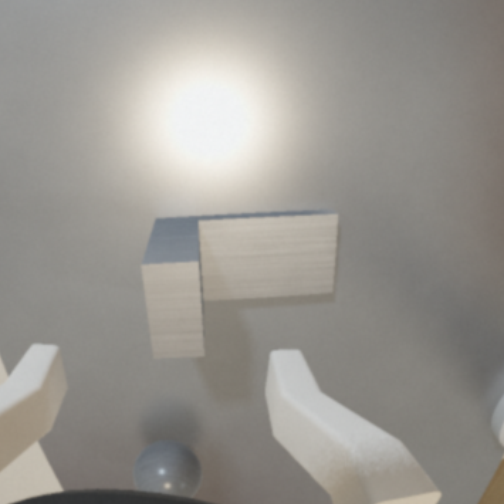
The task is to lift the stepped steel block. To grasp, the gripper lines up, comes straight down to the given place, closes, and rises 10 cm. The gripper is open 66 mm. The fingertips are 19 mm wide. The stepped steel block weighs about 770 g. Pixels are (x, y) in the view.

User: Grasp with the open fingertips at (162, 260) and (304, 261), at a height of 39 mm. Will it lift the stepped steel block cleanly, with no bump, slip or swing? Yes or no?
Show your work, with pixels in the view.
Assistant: Way in: a finger hits the stepped steel block at (154, 301).
Answer: No
